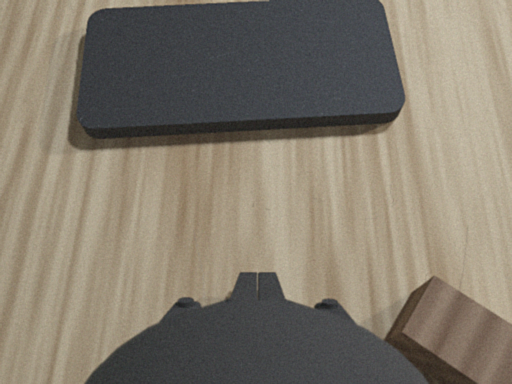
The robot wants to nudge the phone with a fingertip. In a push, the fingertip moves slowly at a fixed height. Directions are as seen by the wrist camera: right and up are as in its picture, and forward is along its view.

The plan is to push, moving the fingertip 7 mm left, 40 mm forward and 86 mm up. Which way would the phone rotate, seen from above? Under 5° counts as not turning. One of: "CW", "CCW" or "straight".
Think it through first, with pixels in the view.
The push goes from (257, 285) to (242, 73).
In the view, it goes mostly up.
The center of mass is at (239, 63).
The push's line passes through the center of mass.
Pushing up, through the center of mass, slides it with almost no turn.
Answer: straight
